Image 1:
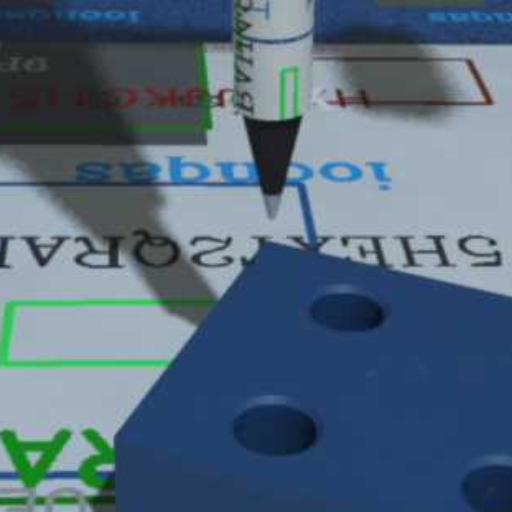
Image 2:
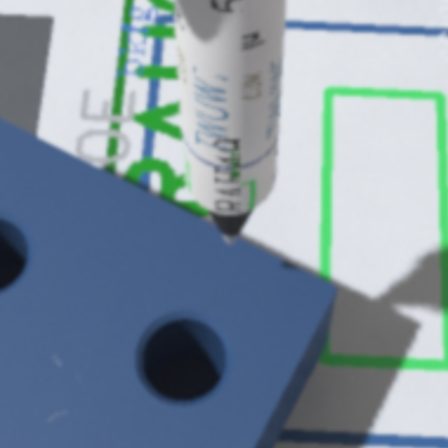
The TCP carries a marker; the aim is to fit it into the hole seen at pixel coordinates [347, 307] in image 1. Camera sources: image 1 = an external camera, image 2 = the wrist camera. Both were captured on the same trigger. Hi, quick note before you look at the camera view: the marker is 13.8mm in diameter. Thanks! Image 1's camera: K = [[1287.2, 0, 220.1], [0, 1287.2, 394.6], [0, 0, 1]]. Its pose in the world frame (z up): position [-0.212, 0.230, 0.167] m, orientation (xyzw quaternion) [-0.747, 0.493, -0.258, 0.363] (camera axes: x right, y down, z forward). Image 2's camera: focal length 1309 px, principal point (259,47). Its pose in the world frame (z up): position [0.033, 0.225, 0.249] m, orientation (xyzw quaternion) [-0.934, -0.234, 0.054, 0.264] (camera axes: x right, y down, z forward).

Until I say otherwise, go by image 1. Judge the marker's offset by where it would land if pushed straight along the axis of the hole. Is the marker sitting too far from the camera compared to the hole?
Yes
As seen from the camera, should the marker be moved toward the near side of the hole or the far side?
near
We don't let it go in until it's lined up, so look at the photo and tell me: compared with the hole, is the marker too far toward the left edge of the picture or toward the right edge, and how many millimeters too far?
Toward the left edge, 15.8 mm
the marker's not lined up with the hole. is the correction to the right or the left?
to the right
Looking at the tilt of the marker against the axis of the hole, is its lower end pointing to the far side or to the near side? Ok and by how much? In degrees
Far side, 1 deg
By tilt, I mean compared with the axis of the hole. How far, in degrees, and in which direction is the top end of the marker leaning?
3° to the left
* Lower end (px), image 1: (271,217)
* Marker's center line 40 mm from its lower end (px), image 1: (273,13)
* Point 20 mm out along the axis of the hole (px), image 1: (356,216)
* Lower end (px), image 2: (230,240)
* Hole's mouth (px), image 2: (184,357)
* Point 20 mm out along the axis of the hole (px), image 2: (180,316)
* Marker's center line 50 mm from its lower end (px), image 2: (230,78)
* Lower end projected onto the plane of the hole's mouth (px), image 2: (230,276)
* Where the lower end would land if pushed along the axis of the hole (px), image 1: (267,288)
